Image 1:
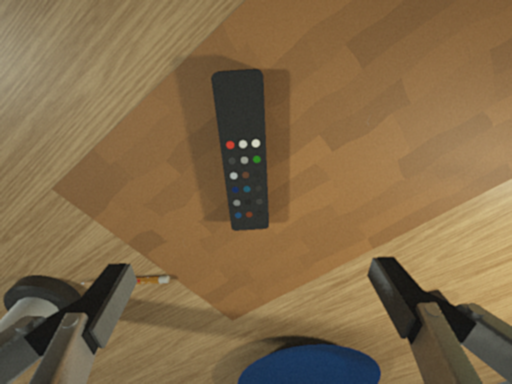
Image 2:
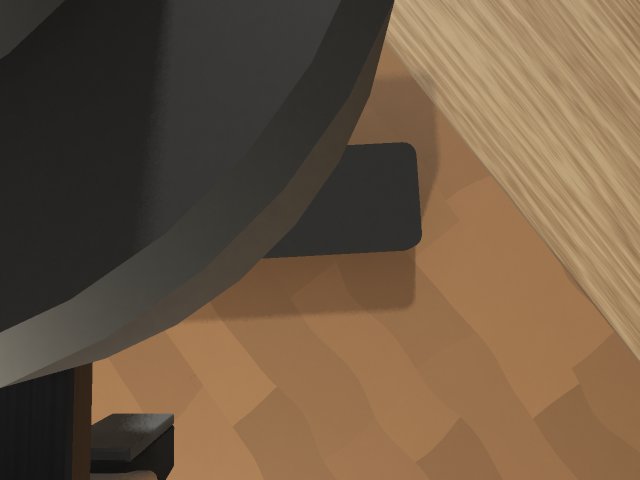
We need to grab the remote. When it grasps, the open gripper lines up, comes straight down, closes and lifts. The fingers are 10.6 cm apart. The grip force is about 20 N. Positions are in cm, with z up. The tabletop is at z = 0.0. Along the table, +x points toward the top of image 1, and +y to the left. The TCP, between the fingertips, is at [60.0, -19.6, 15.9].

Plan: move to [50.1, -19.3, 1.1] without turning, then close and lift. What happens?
The fingers miss it, and close on air.

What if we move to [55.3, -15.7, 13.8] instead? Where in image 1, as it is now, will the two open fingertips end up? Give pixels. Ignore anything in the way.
[103, 302] and [274, 297]

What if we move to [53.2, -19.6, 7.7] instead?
[191, 255] and [311, 252]
